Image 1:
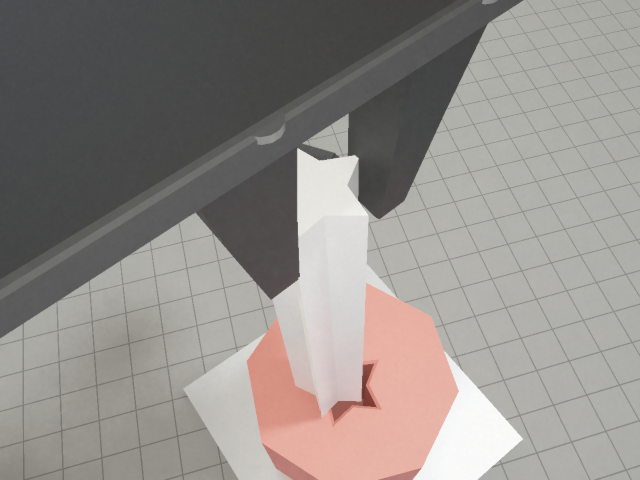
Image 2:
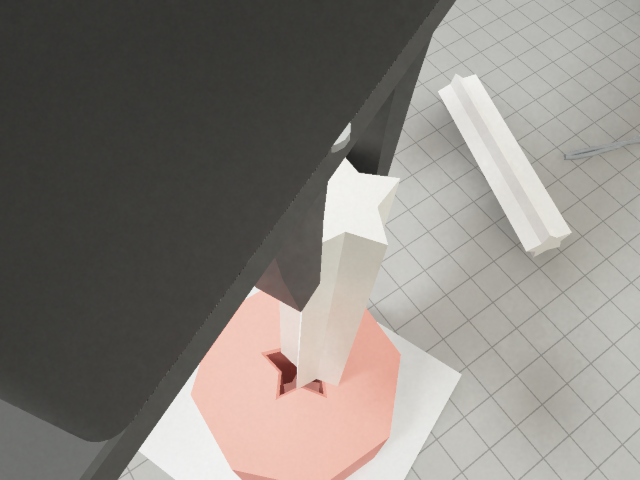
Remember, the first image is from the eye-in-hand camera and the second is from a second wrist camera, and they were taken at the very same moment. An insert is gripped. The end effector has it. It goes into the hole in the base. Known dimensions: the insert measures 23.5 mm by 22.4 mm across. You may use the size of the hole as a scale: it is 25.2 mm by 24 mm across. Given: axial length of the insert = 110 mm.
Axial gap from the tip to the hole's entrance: 0.7 mm
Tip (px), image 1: (330, 383)
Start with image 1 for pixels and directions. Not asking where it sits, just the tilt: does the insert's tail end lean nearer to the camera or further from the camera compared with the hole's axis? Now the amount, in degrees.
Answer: 2° further
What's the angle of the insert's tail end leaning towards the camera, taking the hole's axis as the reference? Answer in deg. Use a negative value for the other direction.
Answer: -2
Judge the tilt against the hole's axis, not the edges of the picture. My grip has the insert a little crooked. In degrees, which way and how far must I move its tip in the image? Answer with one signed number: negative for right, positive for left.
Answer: 2°
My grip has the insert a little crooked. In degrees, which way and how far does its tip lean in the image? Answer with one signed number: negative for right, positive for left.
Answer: -2°
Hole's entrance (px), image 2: (300, 364)
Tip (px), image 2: (314, 359)
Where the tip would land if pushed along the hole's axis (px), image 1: (330, 383)
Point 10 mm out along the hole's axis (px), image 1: (345, 375)
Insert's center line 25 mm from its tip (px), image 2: (318, 338)
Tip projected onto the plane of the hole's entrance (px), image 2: (314, 360)
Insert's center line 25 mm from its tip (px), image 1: (328, 356)
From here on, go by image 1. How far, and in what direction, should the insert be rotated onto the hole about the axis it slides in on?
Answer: 3 degrees clockwise
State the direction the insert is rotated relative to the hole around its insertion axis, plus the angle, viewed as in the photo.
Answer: counterclockwise, 3°
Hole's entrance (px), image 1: (345, 384)
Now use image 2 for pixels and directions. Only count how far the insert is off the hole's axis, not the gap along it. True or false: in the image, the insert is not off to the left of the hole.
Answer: True
